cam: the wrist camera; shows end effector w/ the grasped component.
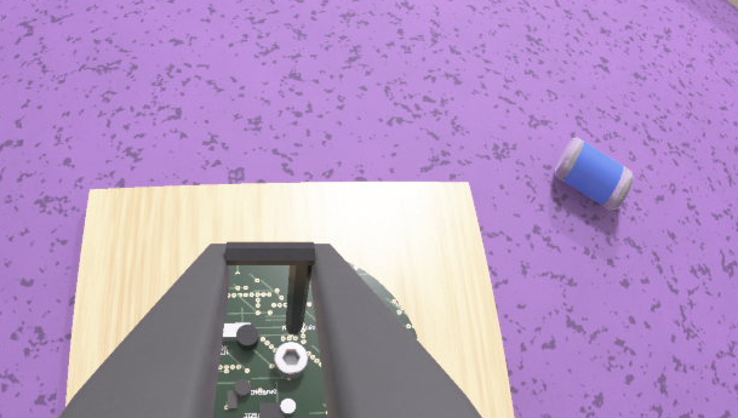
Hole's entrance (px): (291, 357)
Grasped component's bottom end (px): (294, 327)
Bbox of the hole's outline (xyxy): [283, 350, 299, 364]
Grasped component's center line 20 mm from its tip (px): (297, 300)
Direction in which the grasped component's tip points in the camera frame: [0.00, 0.44, 0.90]
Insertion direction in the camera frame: [-0.01, 0.44, 0.90]
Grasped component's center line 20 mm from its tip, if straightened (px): (297, 300)
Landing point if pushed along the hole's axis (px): (289, 361)

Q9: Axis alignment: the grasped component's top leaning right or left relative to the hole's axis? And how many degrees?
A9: 1 deg left

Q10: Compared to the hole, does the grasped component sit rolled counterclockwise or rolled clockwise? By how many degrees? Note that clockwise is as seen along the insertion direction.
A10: 2 deg clockwise

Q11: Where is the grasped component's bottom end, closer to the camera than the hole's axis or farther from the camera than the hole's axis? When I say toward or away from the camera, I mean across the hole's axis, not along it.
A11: Closer

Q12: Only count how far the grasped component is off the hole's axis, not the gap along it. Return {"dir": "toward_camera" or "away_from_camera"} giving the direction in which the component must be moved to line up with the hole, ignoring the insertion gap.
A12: {"dir": "away_from_camera"}

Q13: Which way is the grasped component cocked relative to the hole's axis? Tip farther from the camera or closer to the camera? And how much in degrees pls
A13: 0 deg
